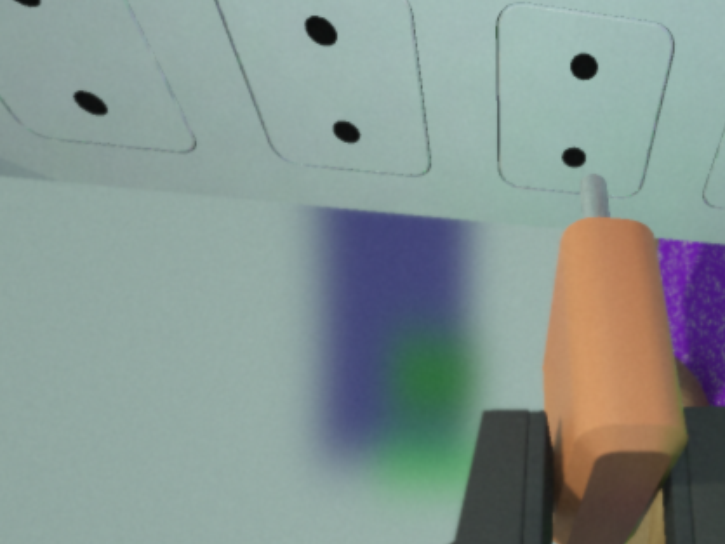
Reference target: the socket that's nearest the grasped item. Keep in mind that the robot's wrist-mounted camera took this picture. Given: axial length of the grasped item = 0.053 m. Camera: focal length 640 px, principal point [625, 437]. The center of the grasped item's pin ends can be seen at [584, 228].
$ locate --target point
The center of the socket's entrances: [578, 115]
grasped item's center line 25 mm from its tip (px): [595, 343]
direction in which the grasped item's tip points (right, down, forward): [-0.10, -0.87, 0.47]
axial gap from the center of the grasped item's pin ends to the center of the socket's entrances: 25.5 mm
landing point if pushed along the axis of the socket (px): [583, 129]
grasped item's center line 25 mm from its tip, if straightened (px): [586, 346]

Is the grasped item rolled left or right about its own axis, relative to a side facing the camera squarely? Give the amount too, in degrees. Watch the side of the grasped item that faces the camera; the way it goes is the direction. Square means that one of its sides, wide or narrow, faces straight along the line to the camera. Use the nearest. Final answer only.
12° right

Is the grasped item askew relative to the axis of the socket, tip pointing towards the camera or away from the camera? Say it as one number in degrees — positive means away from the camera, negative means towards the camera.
2

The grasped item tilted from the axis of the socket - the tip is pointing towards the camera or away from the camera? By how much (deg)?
2° away

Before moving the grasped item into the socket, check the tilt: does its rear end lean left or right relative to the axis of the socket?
right

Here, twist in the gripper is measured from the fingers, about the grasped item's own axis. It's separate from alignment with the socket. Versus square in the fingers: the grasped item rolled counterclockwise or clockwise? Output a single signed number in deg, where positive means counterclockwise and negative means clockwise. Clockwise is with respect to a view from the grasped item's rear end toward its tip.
-10

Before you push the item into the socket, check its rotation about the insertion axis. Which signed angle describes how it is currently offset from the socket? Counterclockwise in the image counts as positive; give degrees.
-2°

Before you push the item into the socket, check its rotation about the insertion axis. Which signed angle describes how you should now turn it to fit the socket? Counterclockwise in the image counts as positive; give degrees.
+2°
